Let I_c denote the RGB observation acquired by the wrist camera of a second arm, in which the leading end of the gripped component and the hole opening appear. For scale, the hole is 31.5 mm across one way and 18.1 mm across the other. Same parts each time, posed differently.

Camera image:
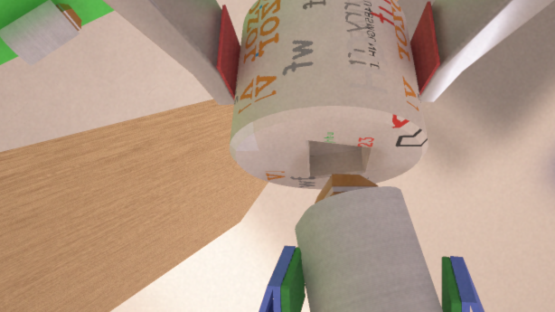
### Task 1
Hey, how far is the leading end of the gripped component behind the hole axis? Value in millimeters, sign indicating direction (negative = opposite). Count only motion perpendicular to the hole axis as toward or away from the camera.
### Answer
-6.4

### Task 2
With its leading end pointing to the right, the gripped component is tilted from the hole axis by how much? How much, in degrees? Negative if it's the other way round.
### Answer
-11.8

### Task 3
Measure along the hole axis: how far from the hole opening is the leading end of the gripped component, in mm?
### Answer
9.3 mm

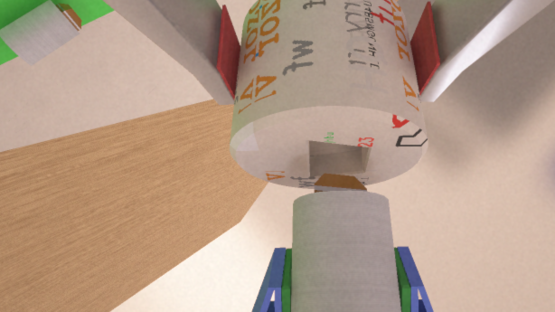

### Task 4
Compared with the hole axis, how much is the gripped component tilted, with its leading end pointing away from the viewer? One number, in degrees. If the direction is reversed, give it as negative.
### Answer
0.0

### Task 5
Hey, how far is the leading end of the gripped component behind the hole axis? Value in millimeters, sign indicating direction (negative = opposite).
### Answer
0.0

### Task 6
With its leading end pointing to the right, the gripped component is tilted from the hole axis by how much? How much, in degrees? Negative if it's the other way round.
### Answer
0.0

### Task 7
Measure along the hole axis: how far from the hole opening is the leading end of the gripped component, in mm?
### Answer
6.8 mm

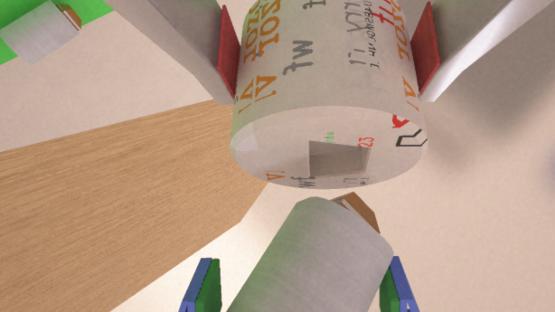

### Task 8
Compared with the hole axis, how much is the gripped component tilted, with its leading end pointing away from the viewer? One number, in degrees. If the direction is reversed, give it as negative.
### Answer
6.2

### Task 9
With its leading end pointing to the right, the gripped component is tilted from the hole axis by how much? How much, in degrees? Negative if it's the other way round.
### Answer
31.9

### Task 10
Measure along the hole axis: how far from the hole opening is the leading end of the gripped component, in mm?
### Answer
13.7 mm

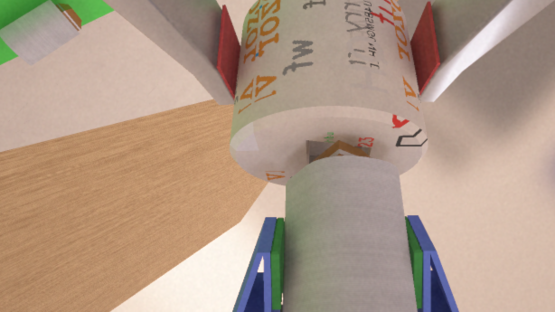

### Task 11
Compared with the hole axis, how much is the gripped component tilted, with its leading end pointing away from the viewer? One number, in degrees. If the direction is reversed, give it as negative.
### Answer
0.0

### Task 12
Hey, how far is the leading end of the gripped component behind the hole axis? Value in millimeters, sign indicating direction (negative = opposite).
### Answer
-7.3

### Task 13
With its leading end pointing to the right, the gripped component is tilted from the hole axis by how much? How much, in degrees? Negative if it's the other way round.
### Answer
0.0

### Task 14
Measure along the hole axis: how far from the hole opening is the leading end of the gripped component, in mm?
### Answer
0.2 mm
